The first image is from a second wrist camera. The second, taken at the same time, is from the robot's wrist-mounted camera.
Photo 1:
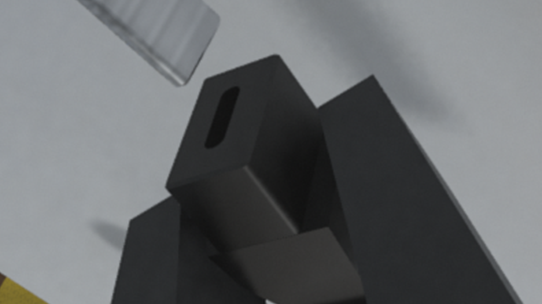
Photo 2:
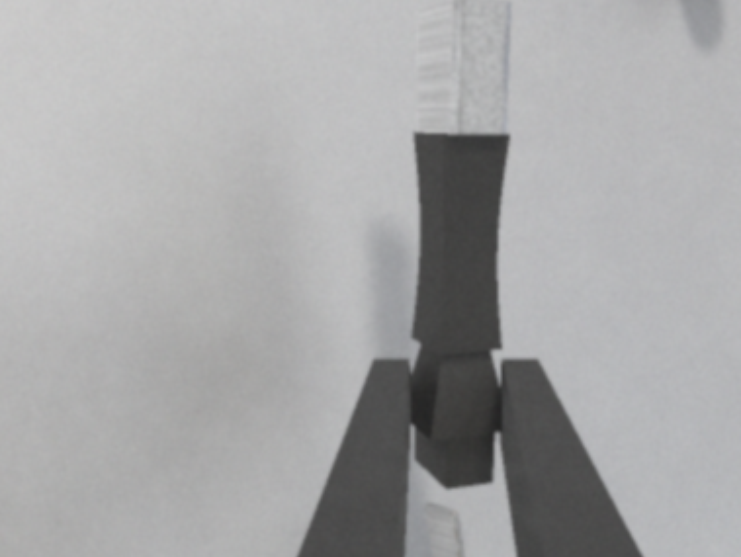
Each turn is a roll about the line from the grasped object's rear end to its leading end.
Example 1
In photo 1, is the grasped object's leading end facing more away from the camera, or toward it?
toward

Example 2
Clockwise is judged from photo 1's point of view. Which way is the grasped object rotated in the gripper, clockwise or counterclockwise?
clockwise

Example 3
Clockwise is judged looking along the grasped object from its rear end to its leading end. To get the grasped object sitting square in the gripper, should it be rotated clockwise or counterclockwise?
clockwise

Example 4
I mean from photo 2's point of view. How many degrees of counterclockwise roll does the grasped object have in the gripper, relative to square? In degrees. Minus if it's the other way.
+22
